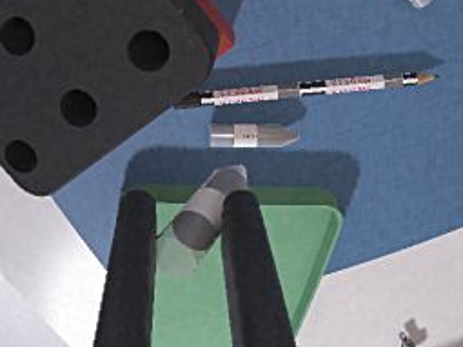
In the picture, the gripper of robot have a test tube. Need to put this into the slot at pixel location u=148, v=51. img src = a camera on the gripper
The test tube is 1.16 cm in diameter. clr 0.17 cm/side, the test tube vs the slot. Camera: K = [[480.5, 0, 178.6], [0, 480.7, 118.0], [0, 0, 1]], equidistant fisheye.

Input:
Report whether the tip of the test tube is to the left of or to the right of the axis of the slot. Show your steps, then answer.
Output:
Tip at (241, 169), slot at (148, 51)
Gap along the axis ≈ 29.3 mm
Pushed straight in, it lands at (243, 130)
Its miss has a component of 116.5 px right
Scale that way ≈ 2.87 px/mm
Offset = 116.5 / 2.87 = 40.6 mm
So: Right

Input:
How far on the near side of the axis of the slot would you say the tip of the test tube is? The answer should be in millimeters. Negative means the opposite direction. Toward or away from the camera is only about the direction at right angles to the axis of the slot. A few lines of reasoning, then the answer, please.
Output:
Tip at (241, 169), slot at (148, 51)
Gap along the axis ≈ 29.3 mm
Pushed straight in, it lands at (243, 130)
Its miss has a component of 44.5 px to the far side
Scale that way ≈ 2.7 px/mm
Offset = 44.5 / 2.7 = 16.5 mm
So: -16.5

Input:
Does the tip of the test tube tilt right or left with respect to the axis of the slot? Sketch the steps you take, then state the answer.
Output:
Tip at (241, 169)
30 mm back along its center line: (201, 221)
If it were straight, that would be at (237, 225)
The difference has a component of 34.0 px left
At about 3.97 px/mm, that's 34.0 / 3.97 = 8.6 mm
Its rear end leans asin(8.6 / 30) = 17° that way, so its tip points right
So: Right

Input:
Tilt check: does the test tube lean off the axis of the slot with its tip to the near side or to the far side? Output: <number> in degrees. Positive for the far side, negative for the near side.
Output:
-6

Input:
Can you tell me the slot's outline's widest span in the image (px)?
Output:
44

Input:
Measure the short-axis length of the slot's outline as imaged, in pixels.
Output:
41

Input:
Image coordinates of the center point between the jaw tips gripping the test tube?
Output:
(189, 224)

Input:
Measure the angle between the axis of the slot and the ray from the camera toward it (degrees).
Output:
18

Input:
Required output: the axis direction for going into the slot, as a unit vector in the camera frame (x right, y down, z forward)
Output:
[0.14, -0.37, 0.92]

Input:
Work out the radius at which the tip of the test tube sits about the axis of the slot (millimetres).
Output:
43.8

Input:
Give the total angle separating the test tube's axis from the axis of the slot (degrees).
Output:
18
